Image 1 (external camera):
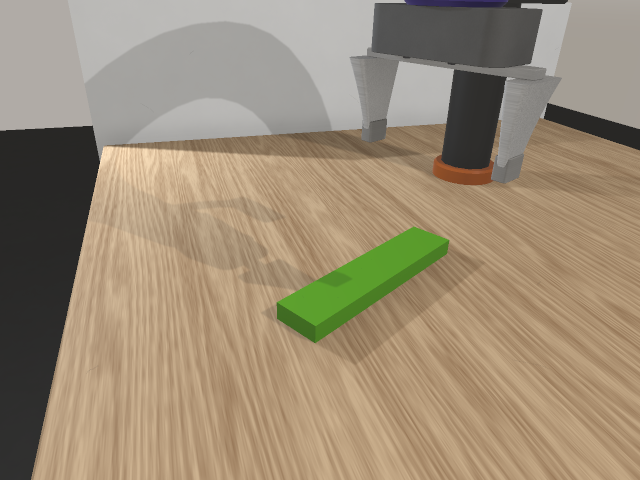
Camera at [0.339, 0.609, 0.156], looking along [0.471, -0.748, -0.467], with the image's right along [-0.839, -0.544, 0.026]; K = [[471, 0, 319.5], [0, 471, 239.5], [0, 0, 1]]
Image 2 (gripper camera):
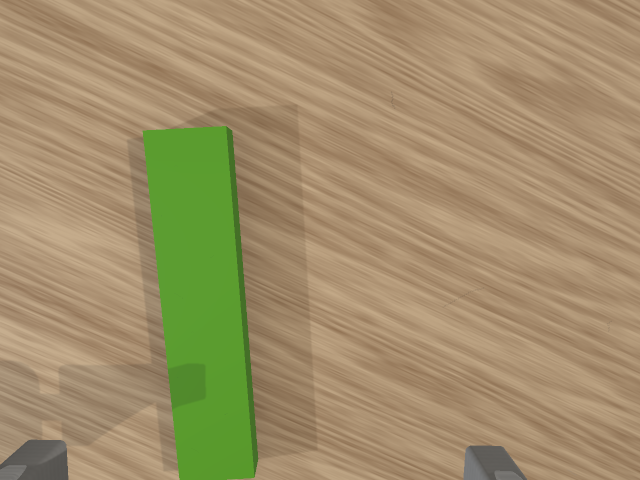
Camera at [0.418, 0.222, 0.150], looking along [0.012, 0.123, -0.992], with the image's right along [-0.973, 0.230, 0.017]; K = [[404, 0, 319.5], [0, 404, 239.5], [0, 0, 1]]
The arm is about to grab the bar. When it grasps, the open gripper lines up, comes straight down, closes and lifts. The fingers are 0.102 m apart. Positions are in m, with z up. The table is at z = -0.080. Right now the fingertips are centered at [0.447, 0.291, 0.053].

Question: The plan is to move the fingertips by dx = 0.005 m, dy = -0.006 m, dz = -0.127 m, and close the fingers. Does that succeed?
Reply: No.

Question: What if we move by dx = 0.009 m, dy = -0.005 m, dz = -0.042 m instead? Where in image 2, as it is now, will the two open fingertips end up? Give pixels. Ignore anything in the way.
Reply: [110, 386] and [393, 390]

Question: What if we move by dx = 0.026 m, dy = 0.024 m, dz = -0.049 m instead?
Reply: [100, 456] and [364, 459]

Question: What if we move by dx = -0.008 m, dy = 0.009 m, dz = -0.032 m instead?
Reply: [156, 424] and [455, 428]
